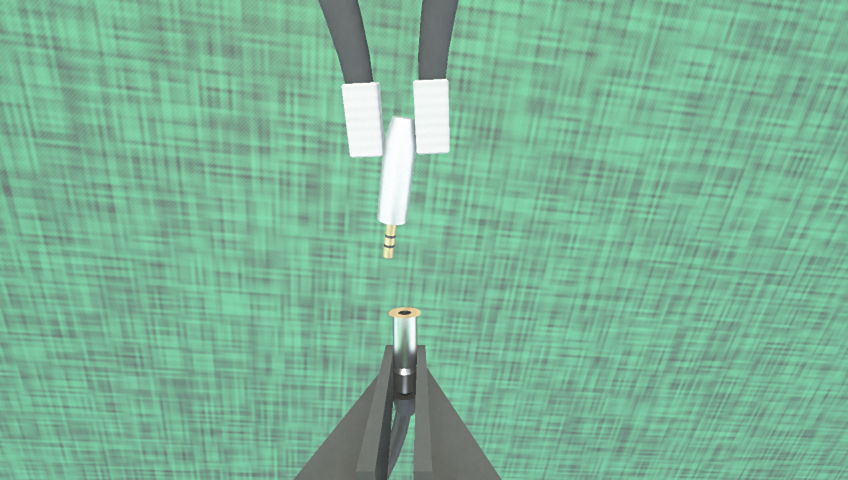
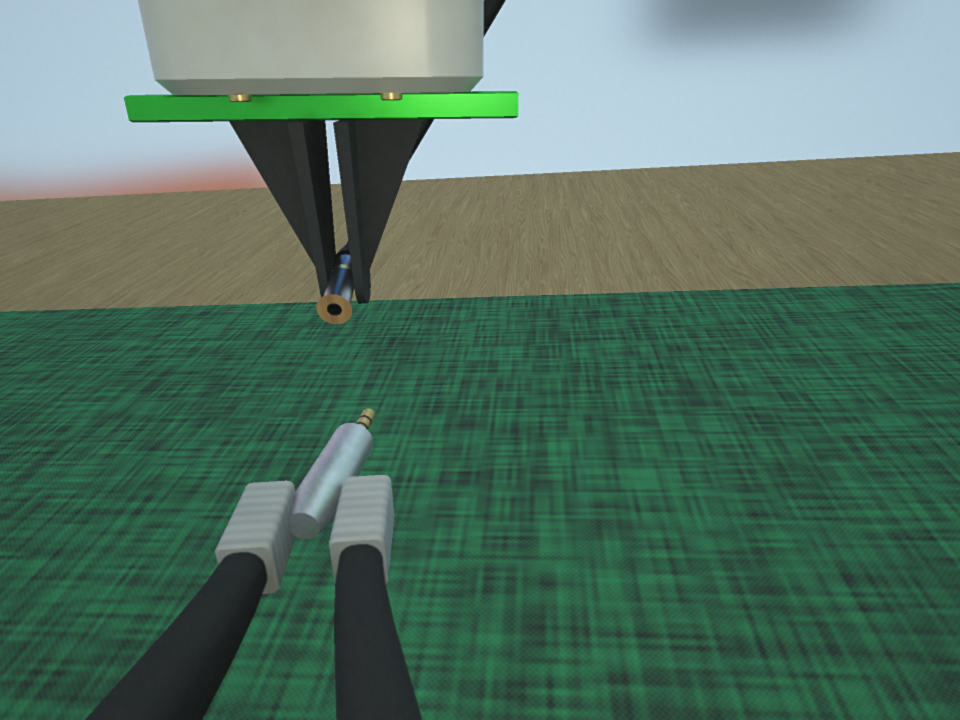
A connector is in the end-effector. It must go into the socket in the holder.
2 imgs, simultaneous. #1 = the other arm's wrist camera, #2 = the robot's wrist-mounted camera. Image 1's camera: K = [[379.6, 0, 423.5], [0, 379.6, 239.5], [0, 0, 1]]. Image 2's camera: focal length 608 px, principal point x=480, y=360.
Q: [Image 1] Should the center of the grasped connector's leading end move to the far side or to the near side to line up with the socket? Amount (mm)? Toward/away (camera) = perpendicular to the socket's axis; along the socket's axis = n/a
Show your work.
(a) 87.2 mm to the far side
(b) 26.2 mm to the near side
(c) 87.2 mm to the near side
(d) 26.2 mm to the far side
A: Image 1: leading end at x=387, y=257, socket at x=404, y=312
Image 2: leading end at x=369, y=413, socket at x=334, y=309
Let g be the gap along the axis, d the offset away from image 1's camera, and s the offset to the right in image 1
s ≈ -5.0 mm
In image 1 it looks 18.8 mm out along the axis: 0.94 g + 0.34 d + 0.01 s = 18.8
In image 2 it looks 23.6 mm out along the axis: 0.57 g + 0.74 d + 0.36 s = 23.6
Solving: g = 10.6 mm, d = 26.2 mm
Answer: b
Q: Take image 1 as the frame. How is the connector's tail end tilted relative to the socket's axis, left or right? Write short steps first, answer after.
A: Leading end at x=387, y=257
30 mm back along its center line: x=397, y=171
If it were straight, that would be at x=386, y=167
The difference has a component of 11.0 px right
At about 3.13 px/mm, that's 11.0 / 3.13 = 3.5 mm
Its tail end leans asin(3.5 / 30) = 7° that way, so its leading end points left
Answer: Right
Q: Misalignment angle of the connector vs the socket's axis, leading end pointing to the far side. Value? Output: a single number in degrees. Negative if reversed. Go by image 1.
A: +15
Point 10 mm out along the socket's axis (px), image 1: x=404, y=278
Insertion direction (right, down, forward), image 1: [0.00, 0.99, 0.16]
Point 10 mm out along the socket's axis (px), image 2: x=327, y=332
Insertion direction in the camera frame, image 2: [-0.03, -0.61, 0.79]
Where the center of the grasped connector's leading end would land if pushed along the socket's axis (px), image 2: x=373, y=387
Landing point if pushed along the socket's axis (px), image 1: x=388, y=287
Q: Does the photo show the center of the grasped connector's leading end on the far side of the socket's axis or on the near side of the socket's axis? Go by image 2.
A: Far side
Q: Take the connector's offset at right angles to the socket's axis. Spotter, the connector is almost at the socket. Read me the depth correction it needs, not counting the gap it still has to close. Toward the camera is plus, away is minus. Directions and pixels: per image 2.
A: +22.6 mm
